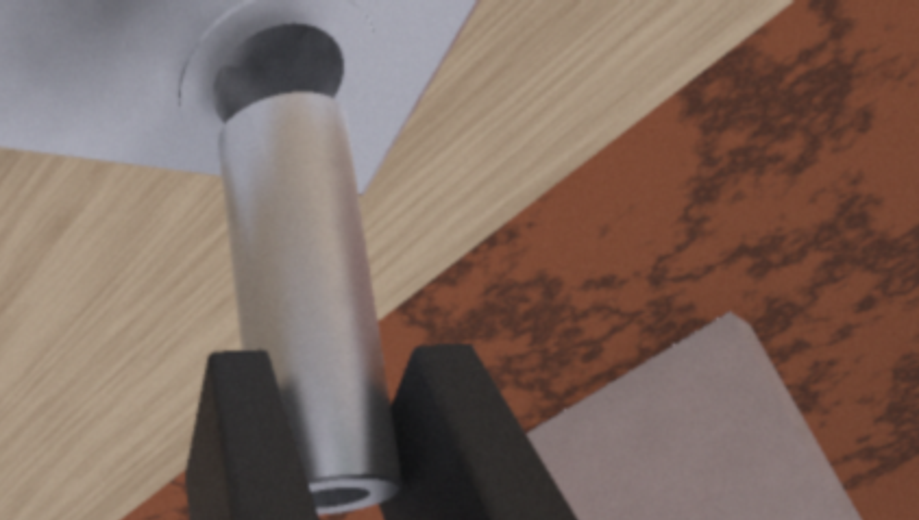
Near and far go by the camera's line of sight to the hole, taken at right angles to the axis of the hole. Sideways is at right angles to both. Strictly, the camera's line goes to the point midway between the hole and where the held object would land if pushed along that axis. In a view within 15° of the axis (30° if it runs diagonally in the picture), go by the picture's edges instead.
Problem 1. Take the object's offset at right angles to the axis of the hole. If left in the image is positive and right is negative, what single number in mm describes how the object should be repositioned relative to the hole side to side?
-1 mm

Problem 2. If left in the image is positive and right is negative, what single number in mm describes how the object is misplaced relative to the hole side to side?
+1 mm

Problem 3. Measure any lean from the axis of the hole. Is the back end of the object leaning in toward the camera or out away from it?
away

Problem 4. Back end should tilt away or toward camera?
toward

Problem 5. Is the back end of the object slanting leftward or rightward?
It slants leftward.

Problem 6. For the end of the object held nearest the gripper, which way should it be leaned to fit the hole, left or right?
right

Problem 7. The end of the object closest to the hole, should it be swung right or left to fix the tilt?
It should be swung left.

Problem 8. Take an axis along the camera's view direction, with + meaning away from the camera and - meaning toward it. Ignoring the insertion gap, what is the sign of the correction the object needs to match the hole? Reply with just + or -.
-
